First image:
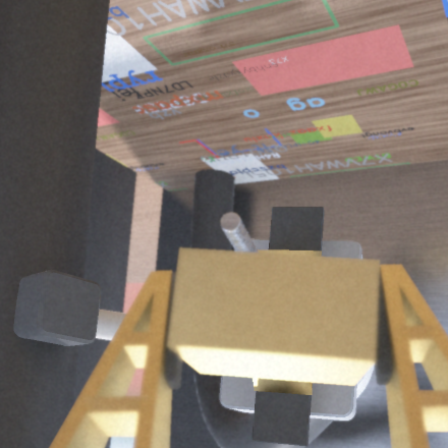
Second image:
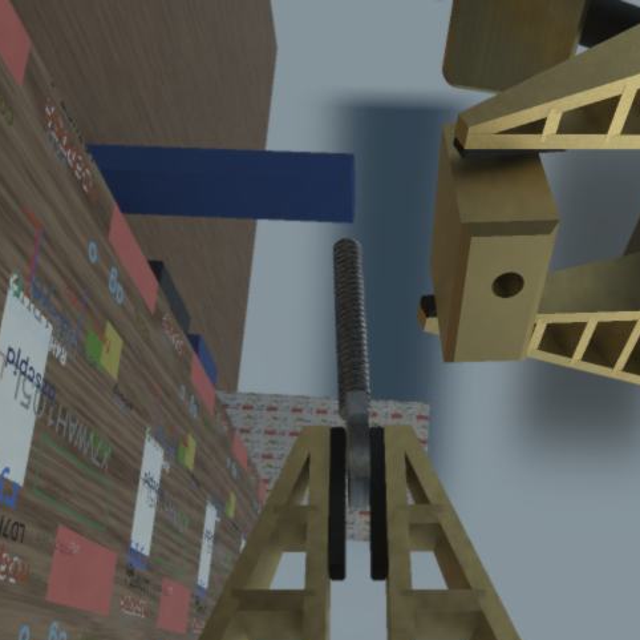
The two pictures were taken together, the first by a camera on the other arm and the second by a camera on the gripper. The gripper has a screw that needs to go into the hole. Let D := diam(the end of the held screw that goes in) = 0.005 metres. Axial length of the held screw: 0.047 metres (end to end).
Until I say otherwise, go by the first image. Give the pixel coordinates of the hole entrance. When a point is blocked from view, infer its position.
[259, 346]
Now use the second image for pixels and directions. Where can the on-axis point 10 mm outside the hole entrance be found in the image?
[516, 323]
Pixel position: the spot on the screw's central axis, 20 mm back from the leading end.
[351, 340]
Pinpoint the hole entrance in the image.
[507, 285]
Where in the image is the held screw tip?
[347, 248]
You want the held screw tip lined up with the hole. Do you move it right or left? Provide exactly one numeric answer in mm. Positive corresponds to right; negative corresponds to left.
26
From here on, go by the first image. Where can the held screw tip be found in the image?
[230, 221]
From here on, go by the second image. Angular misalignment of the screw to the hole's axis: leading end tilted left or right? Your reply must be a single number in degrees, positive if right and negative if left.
1
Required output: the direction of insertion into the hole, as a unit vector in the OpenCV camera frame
[-0.01, -0.80, 0.59]
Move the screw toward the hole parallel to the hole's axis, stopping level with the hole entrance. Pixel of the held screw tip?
[347, 245]
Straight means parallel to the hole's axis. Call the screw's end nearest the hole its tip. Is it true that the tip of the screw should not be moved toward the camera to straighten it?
Yes
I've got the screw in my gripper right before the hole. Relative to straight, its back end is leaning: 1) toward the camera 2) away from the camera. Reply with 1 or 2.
2
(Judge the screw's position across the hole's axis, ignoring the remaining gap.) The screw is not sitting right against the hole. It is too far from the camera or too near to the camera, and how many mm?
Too near to the camera, by 15 mm.
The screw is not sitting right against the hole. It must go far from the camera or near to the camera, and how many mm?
Far from the camera, by 15 mm.
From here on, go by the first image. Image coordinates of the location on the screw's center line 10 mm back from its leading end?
[239, 237]
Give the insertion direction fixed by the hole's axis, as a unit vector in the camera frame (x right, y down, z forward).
[-0.07, -0.23, -0.97]
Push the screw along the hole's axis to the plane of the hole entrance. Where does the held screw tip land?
[229, 220]
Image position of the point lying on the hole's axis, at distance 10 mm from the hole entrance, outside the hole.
[262, 354]
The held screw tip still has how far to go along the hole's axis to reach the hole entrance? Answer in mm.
1 mm
